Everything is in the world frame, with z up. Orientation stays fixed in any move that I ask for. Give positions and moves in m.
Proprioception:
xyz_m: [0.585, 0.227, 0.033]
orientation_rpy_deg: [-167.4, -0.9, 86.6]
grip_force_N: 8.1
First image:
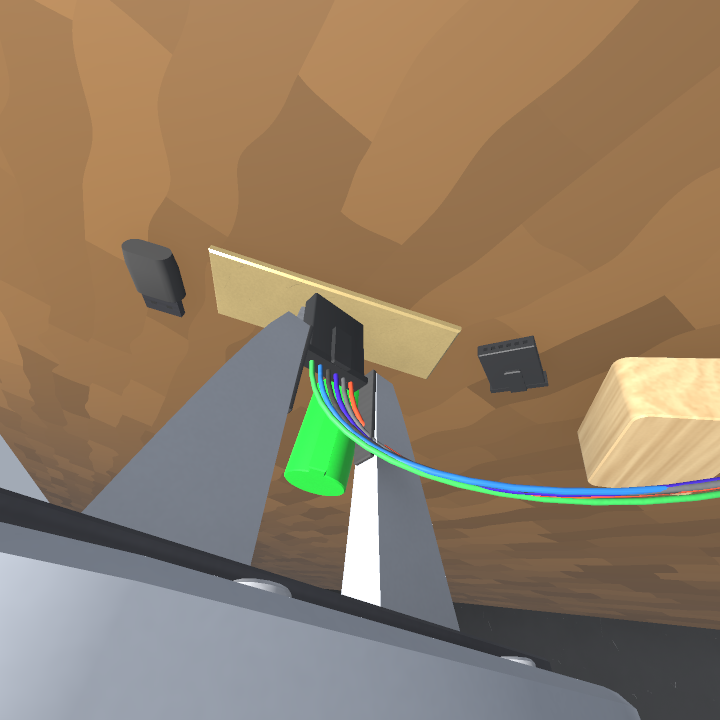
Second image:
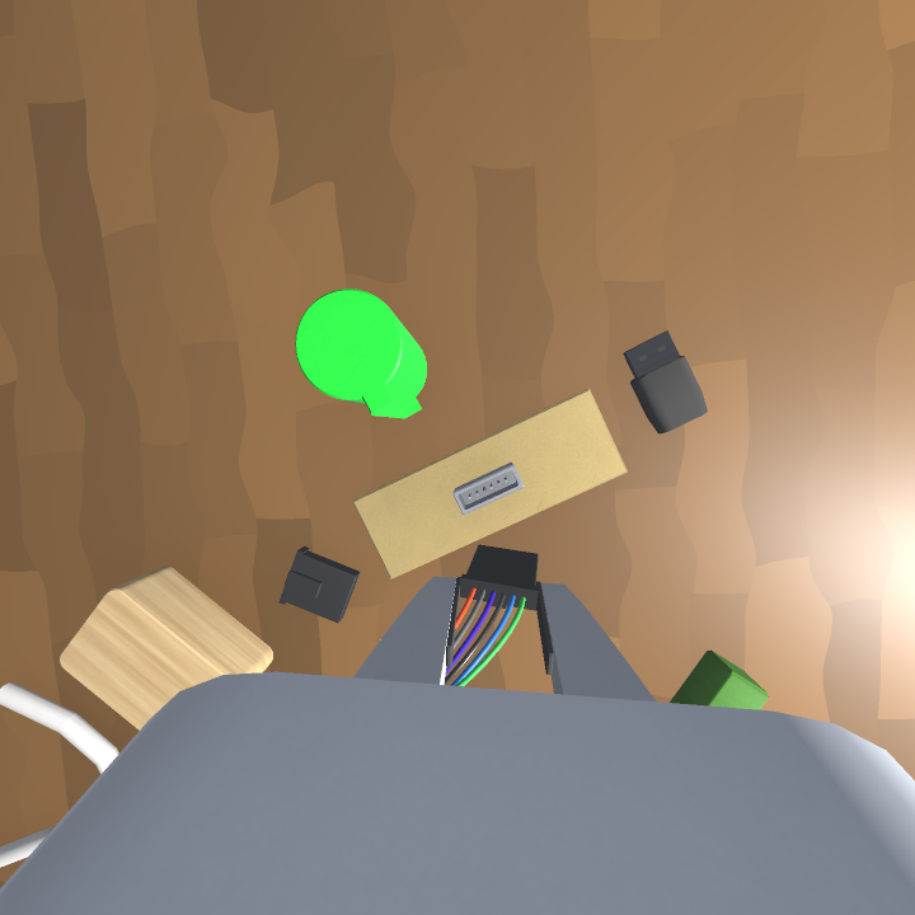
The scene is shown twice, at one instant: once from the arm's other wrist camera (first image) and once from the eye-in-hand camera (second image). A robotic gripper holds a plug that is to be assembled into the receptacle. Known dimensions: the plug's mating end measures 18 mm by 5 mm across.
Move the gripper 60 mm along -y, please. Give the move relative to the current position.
[0.000, -0.060, 0.000]
